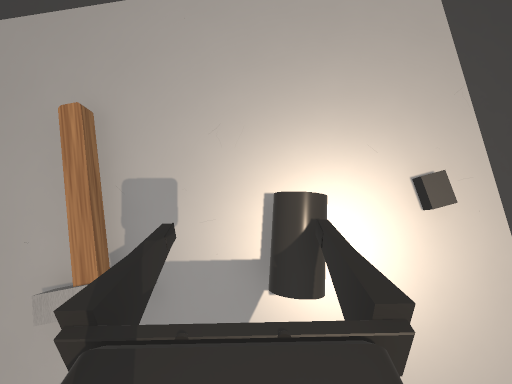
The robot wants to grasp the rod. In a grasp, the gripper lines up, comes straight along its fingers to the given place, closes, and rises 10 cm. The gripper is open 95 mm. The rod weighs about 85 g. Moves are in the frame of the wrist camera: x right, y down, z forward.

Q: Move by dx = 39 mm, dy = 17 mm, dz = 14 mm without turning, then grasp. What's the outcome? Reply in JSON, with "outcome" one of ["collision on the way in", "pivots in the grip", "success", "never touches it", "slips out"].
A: {"outcome": "success"}

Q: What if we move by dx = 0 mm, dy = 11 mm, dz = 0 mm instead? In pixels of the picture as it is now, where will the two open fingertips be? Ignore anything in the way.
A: (175, 246) and (315, 243)

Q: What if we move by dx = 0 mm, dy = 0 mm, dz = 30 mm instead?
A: (187, 224) and (306, 221)

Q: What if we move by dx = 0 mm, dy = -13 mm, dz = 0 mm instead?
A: (175, 211) and (316, 207)

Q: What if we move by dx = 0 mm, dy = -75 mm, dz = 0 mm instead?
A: (175, 119) and (315, 114)

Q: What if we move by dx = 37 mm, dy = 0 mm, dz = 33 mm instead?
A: (234, 223) and (352, 220)

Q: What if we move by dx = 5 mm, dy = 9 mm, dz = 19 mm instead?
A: (190, 238) and (316, 235)
